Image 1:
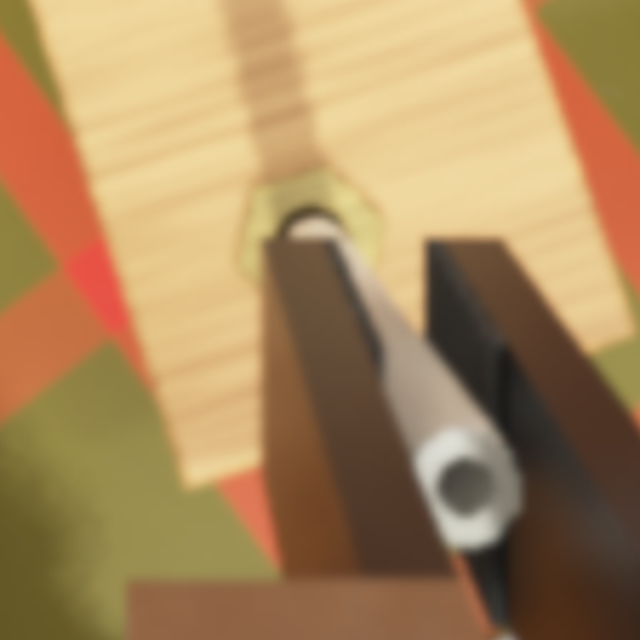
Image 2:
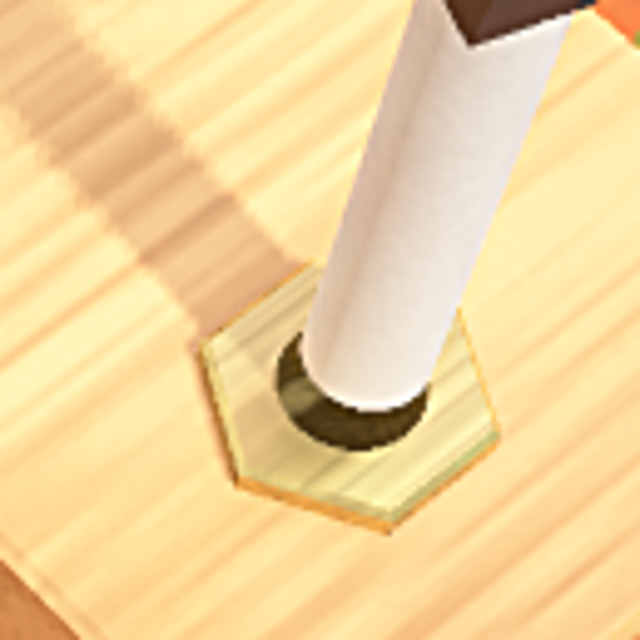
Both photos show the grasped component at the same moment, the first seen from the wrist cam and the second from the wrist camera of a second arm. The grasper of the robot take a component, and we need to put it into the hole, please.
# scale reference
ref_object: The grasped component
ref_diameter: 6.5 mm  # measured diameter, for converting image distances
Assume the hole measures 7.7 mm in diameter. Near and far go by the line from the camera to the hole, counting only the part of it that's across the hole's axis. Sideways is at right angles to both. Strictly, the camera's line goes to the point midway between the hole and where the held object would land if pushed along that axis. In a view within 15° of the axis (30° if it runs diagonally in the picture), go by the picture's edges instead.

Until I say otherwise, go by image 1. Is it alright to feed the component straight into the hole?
Yes. It's lined up and straight, so push it straight in.
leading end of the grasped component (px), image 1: [316, 254]
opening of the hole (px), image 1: [312, 245]
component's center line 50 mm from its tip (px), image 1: [404, 392]
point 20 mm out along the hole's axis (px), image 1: [339, 288]
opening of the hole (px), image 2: [351, 384]
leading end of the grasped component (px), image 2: [367, 352]
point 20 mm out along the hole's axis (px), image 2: [441, 139]
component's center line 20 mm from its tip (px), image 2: [460, 99]
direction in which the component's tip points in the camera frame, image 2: [-0.05, 0.41, 0.91]
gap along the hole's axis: 3.2 mm
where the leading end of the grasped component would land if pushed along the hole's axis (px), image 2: [354, 388]
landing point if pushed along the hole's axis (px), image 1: [312, 248]
